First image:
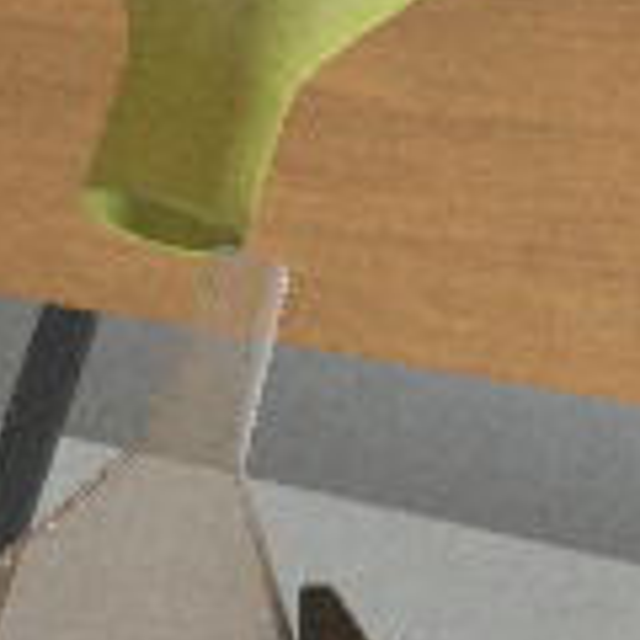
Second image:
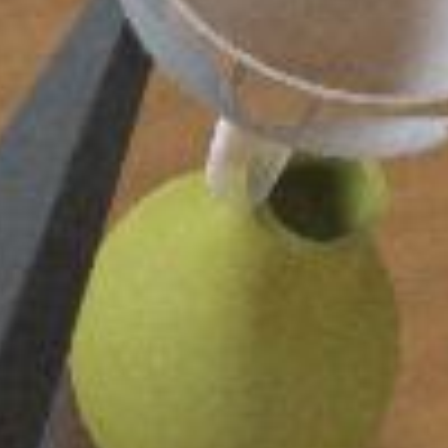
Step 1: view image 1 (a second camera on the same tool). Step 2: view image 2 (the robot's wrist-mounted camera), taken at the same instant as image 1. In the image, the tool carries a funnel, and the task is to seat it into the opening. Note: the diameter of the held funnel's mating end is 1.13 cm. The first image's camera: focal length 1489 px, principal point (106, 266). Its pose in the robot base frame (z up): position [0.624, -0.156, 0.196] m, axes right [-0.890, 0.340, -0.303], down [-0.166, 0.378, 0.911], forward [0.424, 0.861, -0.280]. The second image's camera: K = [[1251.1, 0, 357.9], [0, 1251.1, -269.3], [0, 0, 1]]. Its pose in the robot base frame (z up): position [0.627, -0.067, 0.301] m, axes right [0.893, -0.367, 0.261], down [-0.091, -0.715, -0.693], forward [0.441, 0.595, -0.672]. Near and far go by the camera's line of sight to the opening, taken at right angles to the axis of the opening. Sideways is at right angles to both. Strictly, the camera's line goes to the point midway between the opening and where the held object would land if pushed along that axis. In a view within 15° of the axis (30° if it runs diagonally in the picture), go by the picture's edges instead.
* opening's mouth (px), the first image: (160, 223)
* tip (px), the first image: (250, 261)
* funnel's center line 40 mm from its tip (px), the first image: (147, 602)
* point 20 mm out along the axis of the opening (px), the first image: (108, 385)
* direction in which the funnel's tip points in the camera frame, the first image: [0.30, -0.92, 0.26]
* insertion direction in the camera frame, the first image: [0.30, -0.91, 0.28]
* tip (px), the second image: (238, 177)
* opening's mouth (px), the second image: (317, 187)
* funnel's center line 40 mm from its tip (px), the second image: (308, 10)
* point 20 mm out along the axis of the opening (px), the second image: (355, 116)
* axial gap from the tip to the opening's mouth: 1.3 mm
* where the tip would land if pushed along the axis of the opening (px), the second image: (237, 181)
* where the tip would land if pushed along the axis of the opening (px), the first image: (253, 251)
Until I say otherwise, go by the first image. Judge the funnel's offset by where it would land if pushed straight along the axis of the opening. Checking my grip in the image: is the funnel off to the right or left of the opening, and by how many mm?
Right, 11.2 mm
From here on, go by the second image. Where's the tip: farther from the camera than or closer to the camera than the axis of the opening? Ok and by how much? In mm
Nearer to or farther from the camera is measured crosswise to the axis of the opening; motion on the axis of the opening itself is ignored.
closer, 4.7 mm
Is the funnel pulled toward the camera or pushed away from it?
pulled
